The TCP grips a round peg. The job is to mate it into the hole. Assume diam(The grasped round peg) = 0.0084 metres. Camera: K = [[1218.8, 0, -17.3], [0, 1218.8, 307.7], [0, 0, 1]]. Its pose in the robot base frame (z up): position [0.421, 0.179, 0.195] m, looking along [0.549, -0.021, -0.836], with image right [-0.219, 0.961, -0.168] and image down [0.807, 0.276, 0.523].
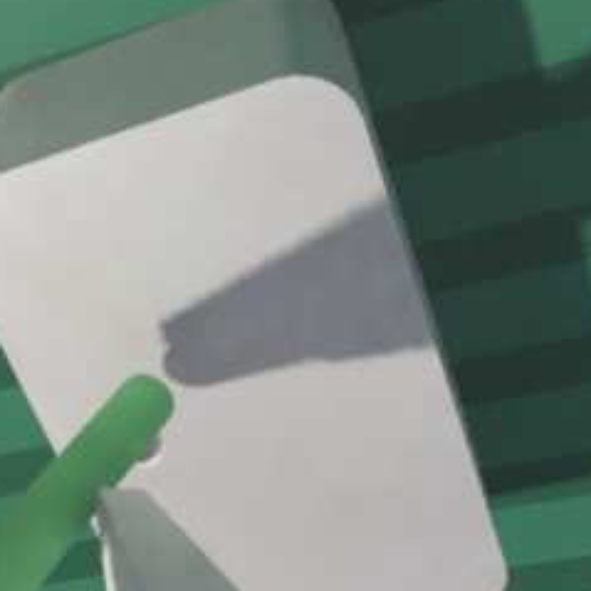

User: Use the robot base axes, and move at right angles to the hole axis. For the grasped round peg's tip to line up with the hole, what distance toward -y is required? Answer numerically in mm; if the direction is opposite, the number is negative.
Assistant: -2.2
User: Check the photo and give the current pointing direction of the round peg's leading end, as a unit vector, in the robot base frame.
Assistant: [0.05, 0.33, -0.94]
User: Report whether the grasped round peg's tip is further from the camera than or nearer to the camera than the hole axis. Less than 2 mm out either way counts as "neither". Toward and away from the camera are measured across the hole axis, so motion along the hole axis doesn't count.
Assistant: nearer
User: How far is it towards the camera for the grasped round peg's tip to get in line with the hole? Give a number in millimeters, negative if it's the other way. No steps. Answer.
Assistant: -15.9
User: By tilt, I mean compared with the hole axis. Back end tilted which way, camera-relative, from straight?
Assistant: Toward the camera.
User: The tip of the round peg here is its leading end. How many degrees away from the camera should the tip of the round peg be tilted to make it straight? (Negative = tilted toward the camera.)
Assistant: -7°
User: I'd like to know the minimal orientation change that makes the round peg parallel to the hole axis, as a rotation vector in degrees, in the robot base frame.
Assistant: [-19, 3, 0]
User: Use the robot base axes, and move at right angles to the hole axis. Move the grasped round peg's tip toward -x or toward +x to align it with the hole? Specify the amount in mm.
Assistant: +x, 15.8 mm
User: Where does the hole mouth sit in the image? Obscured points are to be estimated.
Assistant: [134, 444]
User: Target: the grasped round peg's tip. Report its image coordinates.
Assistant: [146, 400]
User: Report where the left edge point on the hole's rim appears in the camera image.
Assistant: [107, 441]
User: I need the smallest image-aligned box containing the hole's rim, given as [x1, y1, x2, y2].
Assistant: [107, 422, 161, 465]
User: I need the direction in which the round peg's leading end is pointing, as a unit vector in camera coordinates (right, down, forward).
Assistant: [0.46, -0.36, 0.81]
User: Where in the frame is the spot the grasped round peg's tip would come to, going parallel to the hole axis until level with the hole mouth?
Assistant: [150, 361]
